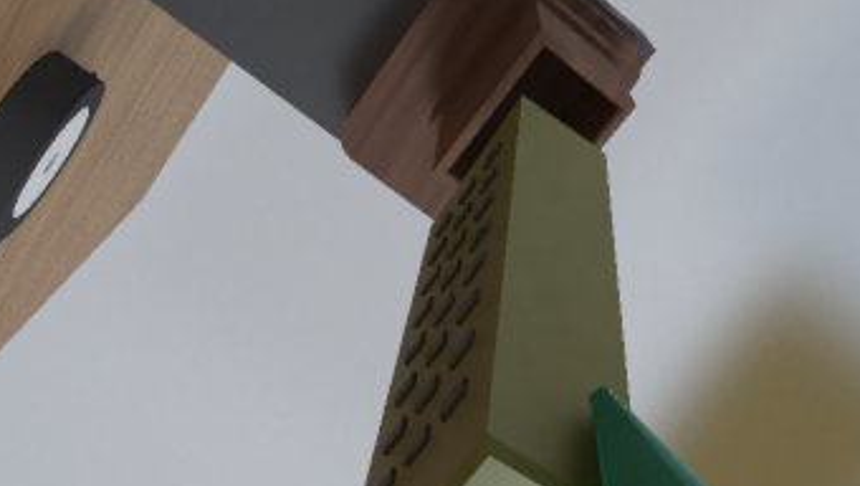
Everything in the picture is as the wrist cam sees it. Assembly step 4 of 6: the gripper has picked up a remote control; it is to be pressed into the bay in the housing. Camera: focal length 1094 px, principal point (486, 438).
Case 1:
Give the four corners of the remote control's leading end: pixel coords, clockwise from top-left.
(524, 102), (596, 153), (509, 267), (439, 222)

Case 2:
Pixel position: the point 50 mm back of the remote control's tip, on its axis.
(505, 301)

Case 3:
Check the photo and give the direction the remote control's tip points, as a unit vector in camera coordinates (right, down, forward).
[0.06, -0.55, 0.83]

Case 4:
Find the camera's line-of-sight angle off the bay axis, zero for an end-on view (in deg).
14°

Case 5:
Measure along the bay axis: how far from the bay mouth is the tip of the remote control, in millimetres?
Can't tell exactly from nearly end-on: probably 12 to 38 mm. A side view would help.

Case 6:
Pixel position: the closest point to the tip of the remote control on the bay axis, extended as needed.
(537, 173)

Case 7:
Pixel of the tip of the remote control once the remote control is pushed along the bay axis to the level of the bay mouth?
(513, 154)

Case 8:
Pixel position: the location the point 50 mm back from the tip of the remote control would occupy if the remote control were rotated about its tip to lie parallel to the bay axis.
(523, 280)

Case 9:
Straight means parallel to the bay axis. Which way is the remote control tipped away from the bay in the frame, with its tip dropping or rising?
rising

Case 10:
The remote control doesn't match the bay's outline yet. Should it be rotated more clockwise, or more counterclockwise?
It should be rotated more clockwise.

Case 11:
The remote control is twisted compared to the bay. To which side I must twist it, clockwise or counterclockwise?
Clockwise

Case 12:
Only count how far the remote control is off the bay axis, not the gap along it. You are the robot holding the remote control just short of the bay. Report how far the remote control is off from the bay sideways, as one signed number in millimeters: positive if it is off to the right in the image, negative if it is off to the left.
-4.2 mm

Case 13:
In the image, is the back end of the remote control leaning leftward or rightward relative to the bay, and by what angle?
Leftward, 3°

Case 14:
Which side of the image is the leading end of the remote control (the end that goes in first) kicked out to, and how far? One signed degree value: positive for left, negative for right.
-3°
